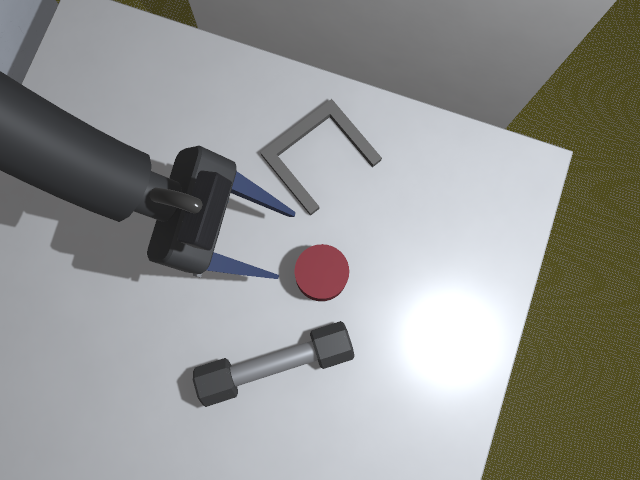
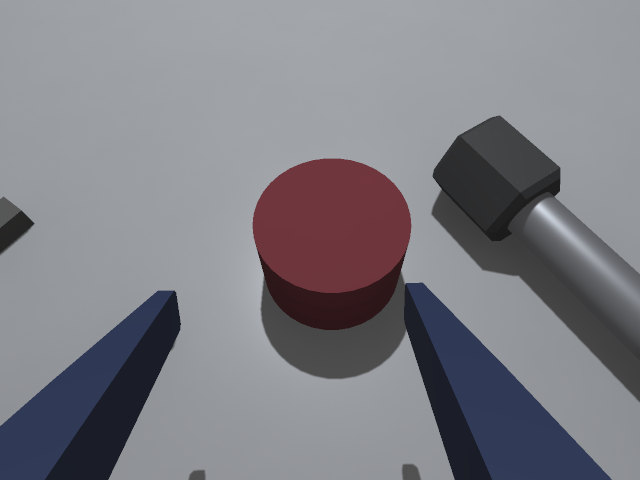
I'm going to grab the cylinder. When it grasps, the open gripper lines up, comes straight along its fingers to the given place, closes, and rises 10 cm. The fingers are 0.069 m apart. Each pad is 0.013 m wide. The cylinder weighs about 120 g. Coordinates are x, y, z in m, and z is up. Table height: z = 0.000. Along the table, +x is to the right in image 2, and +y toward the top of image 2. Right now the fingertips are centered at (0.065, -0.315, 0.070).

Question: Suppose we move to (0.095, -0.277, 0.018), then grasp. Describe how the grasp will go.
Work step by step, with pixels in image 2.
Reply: Open fingertips: (290, 269) and (448, 264)
Their height above the table: 0.018 m
Way in: a finger hits the cylinder at (286, 283).
Answer: A finger hits the cylinder on the way in.
